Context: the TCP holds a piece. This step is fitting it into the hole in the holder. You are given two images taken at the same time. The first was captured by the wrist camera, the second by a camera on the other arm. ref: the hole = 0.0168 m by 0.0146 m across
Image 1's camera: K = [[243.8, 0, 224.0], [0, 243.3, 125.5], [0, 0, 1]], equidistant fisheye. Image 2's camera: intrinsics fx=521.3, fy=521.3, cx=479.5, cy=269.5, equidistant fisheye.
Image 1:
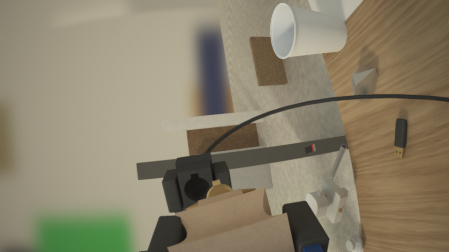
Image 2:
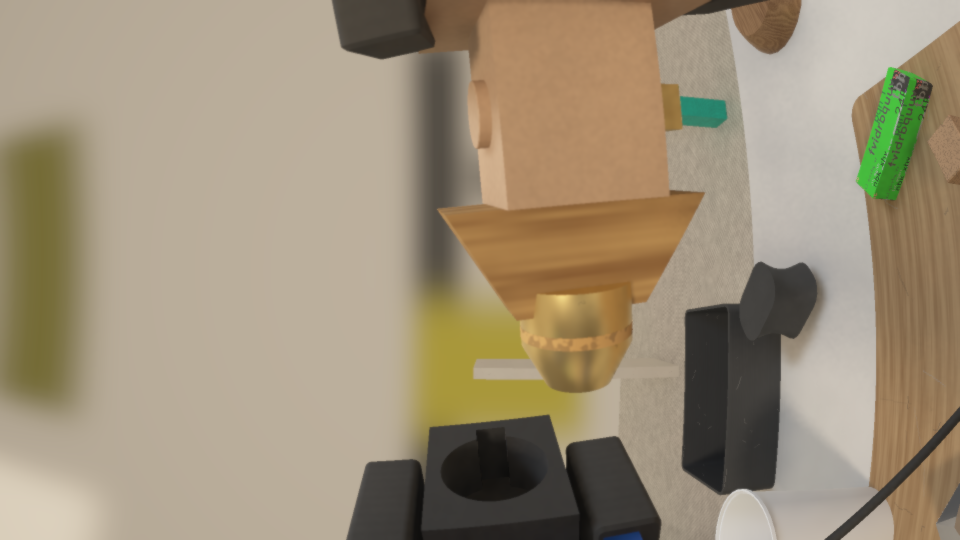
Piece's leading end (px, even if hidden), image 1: (220,193)
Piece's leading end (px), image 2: (578,379)
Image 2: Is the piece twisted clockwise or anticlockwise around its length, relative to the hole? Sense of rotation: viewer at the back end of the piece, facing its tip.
Anticlockwise
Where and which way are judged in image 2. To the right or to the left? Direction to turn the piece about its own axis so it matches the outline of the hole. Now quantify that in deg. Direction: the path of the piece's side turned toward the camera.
Left, 7°
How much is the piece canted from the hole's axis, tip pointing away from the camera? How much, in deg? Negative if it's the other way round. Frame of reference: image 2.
-5
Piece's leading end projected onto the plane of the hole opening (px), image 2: (579,452)
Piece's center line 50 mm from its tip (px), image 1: (233,245)
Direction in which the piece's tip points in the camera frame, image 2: [0.09, 0.98, 0.19]
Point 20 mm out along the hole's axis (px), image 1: (197,206)
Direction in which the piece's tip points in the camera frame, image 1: [-0.10, -0.07, 0.99]
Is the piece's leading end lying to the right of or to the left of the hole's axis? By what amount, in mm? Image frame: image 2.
Right, 11.6 mm
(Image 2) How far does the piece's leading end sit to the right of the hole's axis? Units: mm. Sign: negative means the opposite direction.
11.6
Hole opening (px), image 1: (197,189)
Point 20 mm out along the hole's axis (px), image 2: (480,331)
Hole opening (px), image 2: (494,466)
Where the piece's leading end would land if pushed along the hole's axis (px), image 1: (218,184)
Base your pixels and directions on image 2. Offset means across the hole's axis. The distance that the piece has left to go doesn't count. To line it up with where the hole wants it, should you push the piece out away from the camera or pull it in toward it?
Pull in
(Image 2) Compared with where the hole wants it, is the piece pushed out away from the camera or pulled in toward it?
Pushed out
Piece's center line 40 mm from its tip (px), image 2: (555,53)
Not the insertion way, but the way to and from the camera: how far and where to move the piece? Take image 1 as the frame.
1.6 mm farther from the camera
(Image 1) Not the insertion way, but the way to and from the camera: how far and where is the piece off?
1.6 mm too close to the camera
